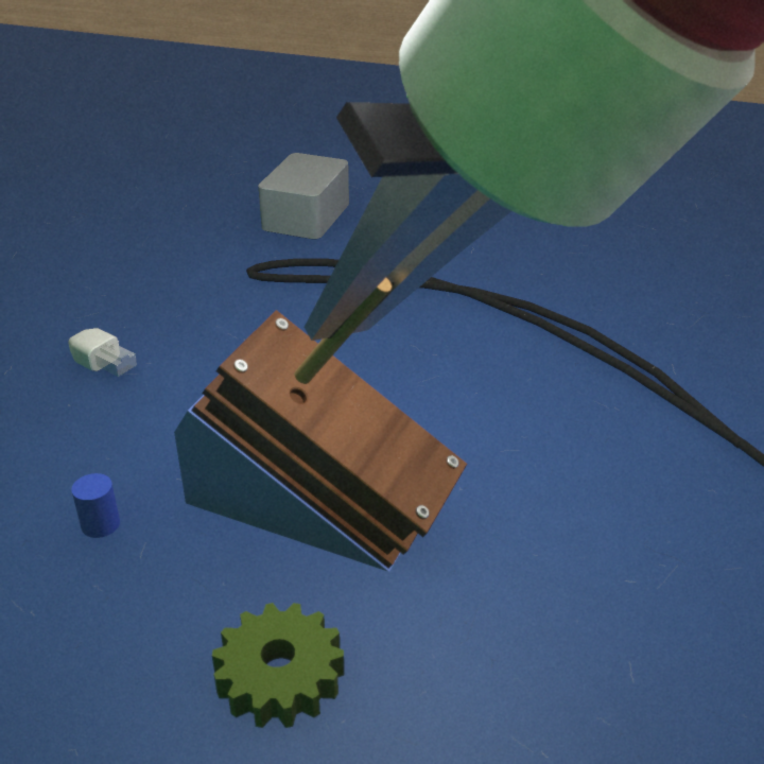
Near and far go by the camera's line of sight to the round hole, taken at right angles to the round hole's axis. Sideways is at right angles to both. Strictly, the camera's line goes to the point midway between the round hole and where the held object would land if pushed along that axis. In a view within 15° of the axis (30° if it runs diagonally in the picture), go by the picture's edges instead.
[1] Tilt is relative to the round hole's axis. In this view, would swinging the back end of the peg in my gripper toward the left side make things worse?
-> No
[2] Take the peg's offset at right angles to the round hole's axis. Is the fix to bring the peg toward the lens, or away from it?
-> Away from the lens, 2.4 mm.
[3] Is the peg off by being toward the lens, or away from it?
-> Toward the lens, 2.4 mm.
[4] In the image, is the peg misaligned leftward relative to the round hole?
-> Yes
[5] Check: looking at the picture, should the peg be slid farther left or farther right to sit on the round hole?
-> Farther right
